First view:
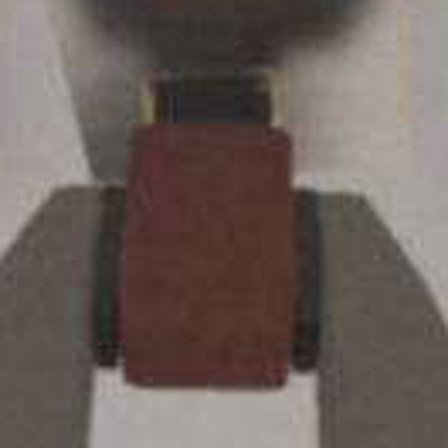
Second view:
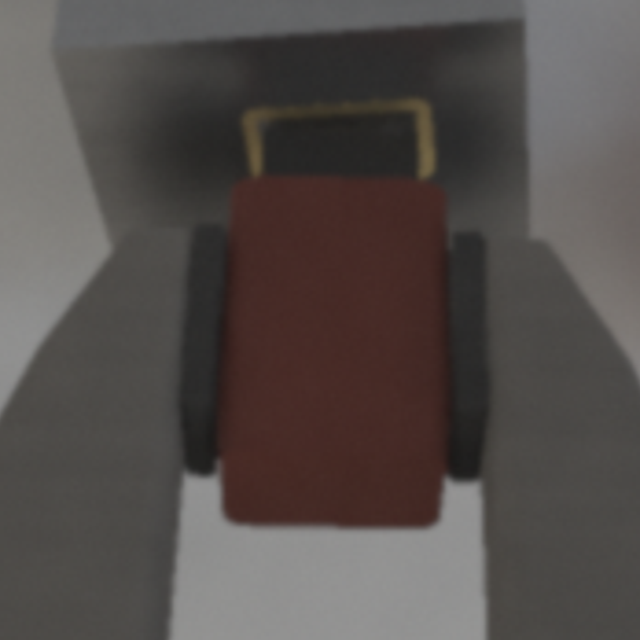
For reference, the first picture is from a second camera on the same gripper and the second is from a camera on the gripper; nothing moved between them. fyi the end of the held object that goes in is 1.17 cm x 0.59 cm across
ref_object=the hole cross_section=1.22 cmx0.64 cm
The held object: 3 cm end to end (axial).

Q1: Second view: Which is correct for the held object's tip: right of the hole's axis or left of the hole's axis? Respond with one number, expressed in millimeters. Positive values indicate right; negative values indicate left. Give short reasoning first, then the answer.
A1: Leading end at (340, 157), hole at (340, 144)
Gap along the axis ≈ 1.5 mm
Pushed straight in, it lands at (340, 144)
Its miss has a component of 0.0 px right
Scale that way ≈ 12.98 px/mm
Offset = 0.0 / 12.98 = 0.0 mm
Final answer: 0.0
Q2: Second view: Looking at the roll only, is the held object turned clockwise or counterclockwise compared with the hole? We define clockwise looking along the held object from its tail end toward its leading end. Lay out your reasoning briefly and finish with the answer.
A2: Across its leading end, its midline runs from (263, 155) to (416, 159)
Matched to the hole, that would run from (264, 162) to (416, 153)
So it's rolled about 7° clockwise
Final answer: Clockwise
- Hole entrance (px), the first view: (212, 100)
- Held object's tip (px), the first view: (212, 111)
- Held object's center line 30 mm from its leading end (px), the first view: (206, 357)
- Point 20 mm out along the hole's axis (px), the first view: (206, 254)
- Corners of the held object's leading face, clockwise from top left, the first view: (153, 88), (271, 91), (268, 133), (155, 130)
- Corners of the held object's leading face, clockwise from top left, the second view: (262, 128), (418, 132), (414, 186), (264, 182)
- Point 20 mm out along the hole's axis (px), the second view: (338, 348)
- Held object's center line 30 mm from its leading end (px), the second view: (332, 486)
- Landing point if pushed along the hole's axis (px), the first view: (212, 100)
